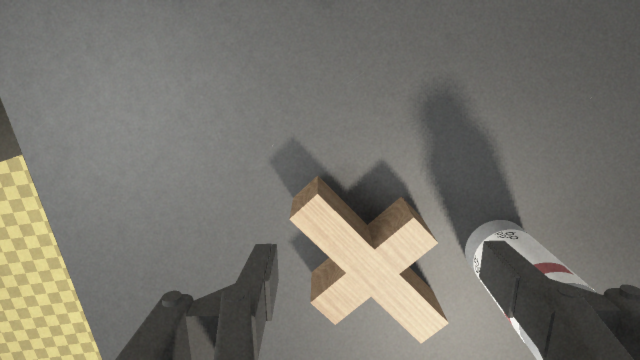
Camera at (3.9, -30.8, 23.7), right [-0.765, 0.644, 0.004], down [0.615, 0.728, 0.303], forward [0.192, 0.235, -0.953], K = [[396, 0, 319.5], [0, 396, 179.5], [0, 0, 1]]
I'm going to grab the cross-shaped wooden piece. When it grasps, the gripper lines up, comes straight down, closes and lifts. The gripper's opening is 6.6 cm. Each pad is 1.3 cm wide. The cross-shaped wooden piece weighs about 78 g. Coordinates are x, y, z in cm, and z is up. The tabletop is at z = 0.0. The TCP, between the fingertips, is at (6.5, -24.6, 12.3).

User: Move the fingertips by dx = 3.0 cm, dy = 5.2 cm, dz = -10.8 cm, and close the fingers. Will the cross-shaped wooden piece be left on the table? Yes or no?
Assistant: No

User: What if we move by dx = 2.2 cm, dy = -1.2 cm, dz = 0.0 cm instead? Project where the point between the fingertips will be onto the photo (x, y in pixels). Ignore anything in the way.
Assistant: (304, 274)

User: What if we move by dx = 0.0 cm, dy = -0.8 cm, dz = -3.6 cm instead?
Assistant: (353, 202)

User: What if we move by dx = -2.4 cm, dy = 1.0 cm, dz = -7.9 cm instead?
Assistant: (406, 169)

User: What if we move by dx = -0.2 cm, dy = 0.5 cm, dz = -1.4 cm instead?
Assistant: (385, 246)

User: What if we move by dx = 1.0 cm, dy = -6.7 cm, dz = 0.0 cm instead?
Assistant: (210, 124)

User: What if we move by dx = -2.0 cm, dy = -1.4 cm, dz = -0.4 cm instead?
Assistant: (401, 186)

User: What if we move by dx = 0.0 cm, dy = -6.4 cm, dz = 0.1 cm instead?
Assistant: (243, 109)
